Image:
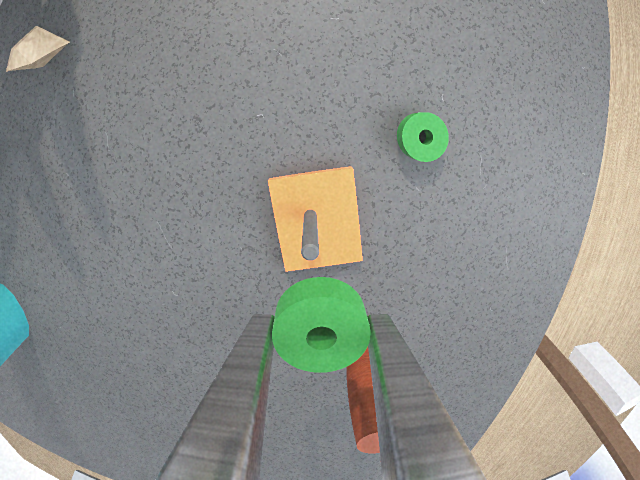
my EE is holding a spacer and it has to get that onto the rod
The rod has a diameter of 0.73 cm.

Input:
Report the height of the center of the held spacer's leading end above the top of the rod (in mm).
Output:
33.2

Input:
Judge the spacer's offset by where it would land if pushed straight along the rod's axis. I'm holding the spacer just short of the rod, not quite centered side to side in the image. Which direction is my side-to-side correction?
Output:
Leftward.

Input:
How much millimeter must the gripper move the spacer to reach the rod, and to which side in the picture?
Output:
3.0 mm to the left

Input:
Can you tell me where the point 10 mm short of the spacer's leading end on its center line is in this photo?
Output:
(321, 336)

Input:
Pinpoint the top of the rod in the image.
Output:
(310, 253)

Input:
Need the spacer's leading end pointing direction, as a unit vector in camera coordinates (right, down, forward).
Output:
[-0.03, -0.37, 0.93]

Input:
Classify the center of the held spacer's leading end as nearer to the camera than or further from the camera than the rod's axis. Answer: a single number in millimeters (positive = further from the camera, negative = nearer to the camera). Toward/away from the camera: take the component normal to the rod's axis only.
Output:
6.5

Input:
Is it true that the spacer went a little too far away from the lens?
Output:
Yes

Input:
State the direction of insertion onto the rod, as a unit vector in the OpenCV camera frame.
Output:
[-0.03, -0.37, 0.93]

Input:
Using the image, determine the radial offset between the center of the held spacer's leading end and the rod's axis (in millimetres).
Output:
7.2
